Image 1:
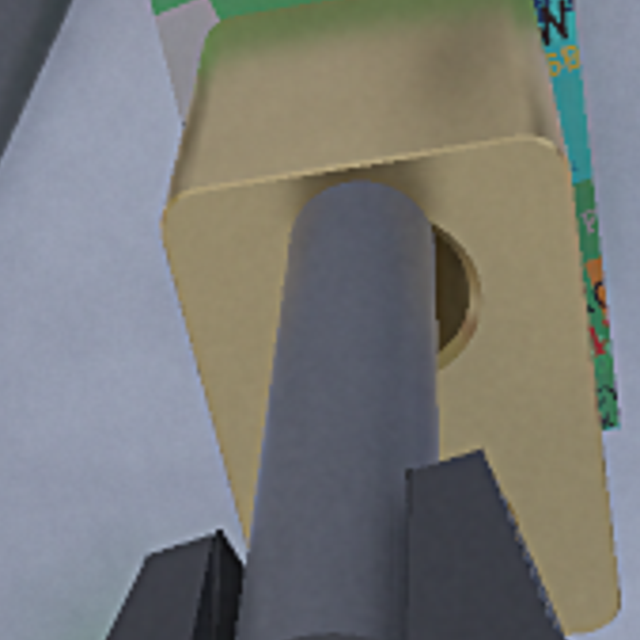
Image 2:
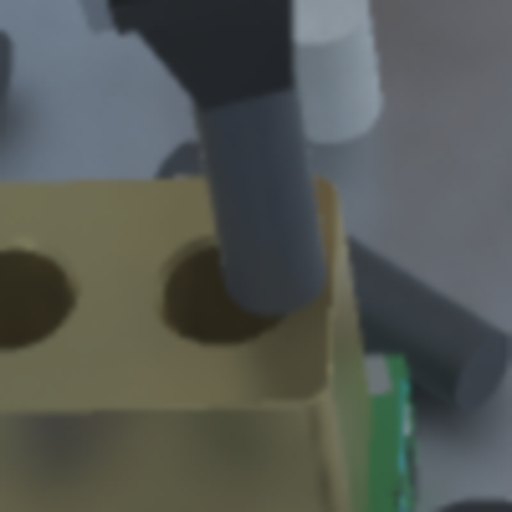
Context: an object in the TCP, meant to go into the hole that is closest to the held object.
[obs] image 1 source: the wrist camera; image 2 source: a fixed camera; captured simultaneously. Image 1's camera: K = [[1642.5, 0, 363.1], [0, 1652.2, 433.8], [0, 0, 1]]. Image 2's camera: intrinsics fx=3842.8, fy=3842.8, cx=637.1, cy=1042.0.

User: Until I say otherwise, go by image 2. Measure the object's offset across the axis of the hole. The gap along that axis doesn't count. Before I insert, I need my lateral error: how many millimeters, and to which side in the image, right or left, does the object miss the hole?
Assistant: 9 mm, right
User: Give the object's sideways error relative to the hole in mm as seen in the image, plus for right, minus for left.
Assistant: +9 mm
